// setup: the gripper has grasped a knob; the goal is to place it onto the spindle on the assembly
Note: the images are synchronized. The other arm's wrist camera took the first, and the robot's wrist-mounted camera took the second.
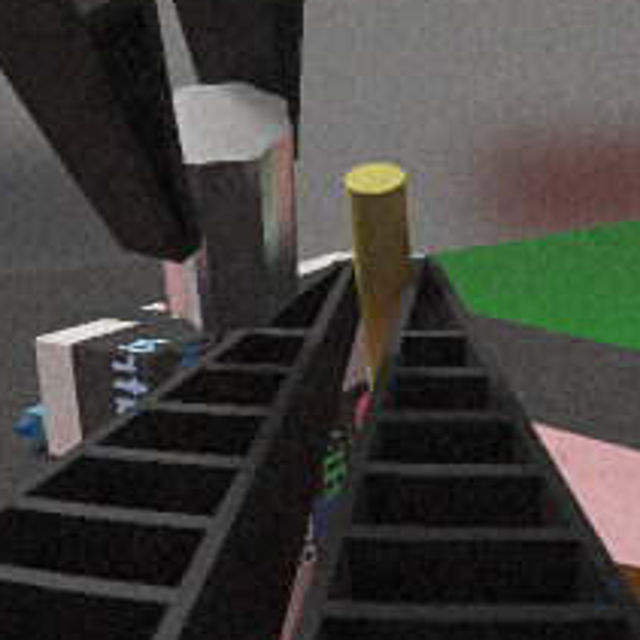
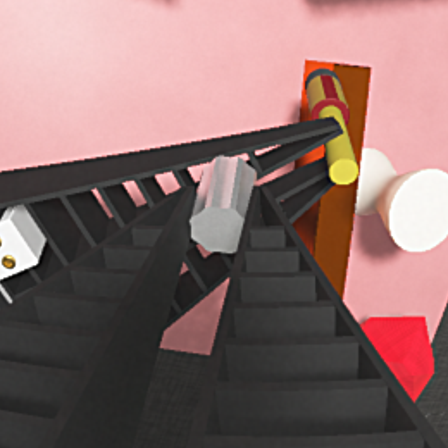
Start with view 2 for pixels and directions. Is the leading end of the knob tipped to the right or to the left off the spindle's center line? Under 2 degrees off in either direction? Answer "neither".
Right
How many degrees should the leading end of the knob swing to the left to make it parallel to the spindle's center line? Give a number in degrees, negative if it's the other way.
3
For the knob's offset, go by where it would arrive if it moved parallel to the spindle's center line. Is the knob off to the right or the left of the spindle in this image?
The left
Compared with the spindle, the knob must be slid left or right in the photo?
Right
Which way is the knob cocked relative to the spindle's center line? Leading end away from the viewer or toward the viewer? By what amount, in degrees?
8 degrees toward
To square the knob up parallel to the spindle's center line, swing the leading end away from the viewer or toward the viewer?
Away
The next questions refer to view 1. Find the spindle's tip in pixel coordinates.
(374,177)
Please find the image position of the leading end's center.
(231,288)
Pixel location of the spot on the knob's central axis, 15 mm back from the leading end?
(222,186)
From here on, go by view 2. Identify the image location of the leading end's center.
(229,178)
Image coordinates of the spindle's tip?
(344,171)
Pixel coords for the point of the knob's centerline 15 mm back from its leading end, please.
(223,210)
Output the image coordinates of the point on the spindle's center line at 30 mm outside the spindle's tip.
(357,225)
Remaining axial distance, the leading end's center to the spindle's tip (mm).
2.3 mm
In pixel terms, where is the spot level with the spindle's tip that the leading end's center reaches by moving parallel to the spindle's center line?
(230,174)
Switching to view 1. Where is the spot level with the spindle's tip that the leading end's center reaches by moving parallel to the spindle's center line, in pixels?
(234,303)
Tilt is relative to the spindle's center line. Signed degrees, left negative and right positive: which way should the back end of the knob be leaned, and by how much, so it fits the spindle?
-5°
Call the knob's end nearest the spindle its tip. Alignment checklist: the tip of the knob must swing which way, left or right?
right
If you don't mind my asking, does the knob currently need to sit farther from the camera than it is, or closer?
farther
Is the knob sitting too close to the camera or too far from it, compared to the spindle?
Too close
